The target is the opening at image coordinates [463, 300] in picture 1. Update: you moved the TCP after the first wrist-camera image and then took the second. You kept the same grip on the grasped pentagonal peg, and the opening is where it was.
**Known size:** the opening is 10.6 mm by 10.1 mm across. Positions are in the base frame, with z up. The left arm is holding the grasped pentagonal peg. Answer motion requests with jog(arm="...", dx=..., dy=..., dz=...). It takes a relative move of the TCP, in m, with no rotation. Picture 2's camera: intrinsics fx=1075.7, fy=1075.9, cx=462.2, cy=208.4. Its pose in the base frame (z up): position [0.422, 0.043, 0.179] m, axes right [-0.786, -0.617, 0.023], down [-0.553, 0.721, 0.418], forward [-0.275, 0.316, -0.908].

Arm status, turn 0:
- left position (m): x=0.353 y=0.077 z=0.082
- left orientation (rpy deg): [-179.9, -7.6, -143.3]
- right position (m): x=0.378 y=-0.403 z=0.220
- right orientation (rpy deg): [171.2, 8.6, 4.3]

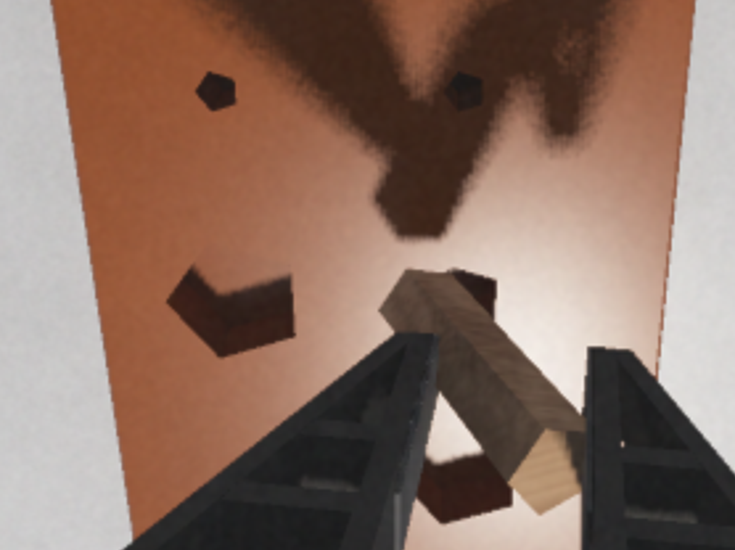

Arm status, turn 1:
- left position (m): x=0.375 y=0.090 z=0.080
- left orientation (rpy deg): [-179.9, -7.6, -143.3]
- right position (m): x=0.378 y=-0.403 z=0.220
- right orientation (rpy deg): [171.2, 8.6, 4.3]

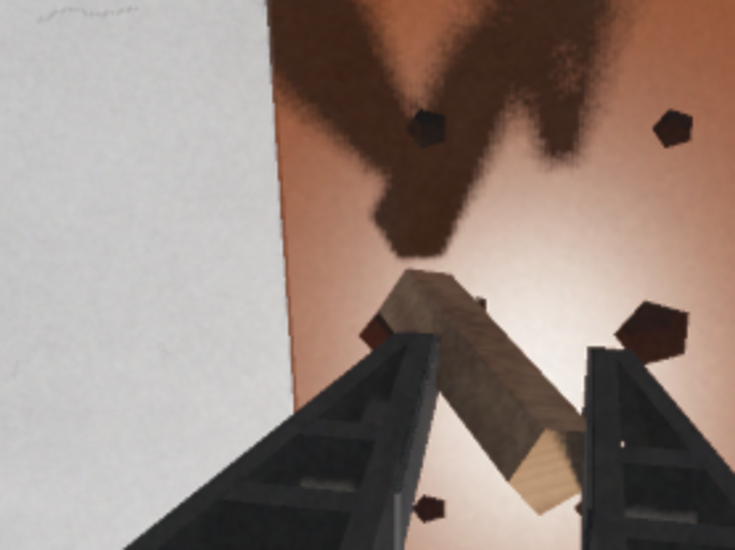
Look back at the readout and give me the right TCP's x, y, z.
x=0.378 y=-0.403 z=0.220
